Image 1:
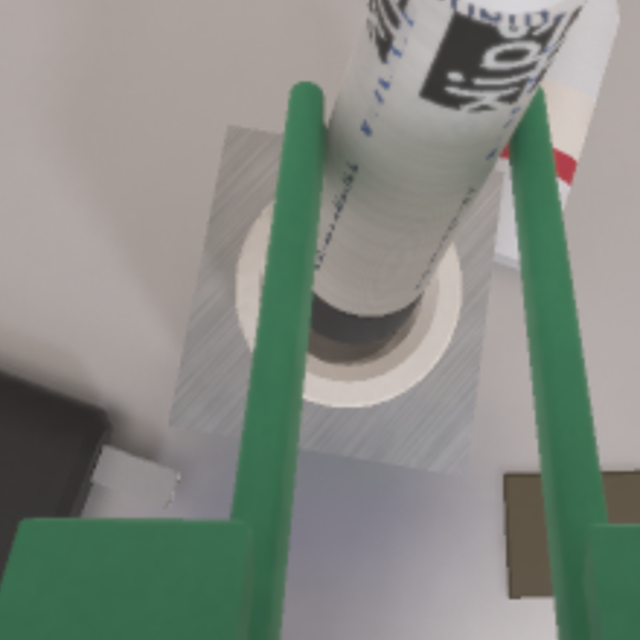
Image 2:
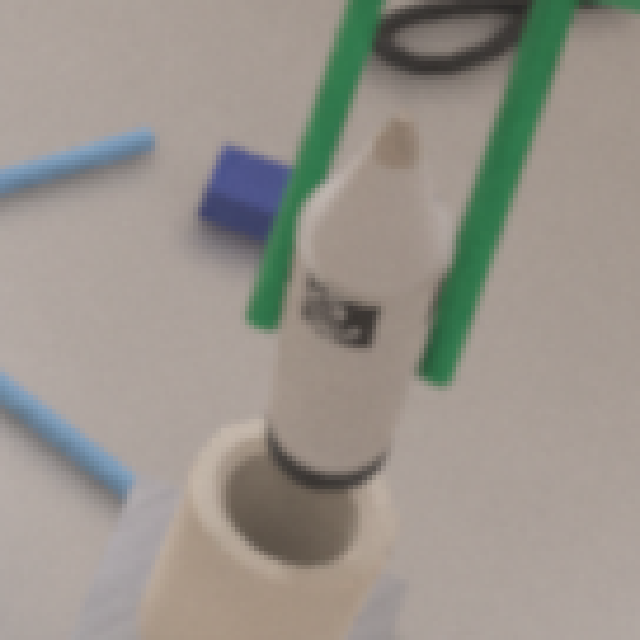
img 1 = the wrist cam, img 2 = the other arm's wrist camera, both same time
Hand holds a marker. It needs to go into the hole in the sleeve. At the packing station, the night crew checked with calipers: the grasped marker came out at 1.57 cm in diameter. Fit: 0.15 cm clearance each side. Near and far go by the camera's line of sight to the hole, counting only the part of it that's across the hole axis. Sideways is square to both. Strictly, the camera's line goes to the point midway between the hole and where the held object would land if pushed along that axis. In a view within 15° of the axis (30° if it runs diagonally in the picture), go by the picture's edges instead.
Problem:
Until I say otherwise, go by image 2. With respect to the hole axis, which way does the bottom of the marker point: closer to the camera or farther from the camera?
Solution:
farther
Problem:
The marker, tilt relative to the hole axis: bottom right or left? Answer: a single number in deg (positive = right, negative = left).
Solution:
+4
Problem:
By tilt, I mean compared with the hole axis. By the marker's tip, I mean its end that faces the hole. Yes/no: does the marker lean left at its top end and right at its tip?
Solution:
yes
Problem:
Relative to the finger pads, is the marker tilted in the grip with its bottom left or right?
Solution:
right
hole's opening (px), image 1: (348, 285)
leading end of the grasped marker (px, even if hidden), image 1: (350, 277)
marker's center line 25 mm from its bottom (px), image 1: (394, 176)
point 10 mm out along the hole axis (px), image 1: (351, 281)
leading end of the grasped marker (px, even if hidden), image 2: (326, 437)
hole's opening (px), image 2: (294, 500)
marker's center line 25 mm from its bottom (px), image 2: (342, 370)
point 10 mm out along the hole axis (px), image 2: (314, 458)
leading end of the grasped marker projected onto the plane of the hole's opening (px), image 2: (296, 502)
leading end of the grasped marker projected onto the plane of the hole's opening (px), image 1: (347, 282)
